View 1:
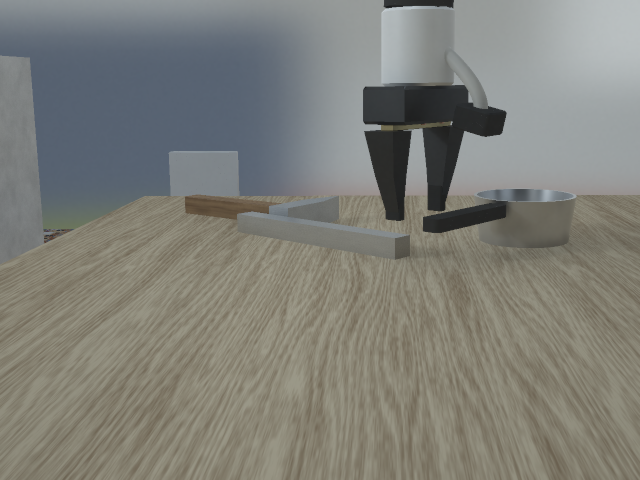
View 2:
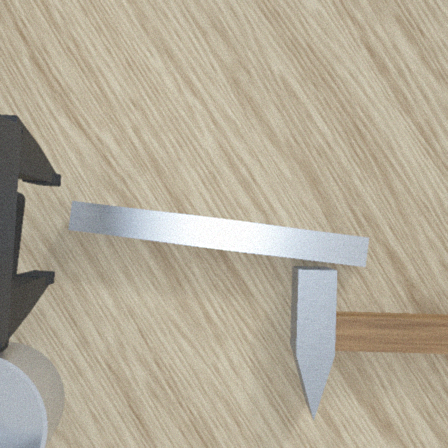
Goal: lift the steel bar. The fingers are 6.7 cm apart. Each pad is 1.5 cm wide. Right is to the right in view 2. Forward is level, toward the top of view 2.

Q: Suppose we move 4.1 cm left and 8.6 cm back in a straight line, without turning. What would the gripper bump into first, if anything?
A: The pan
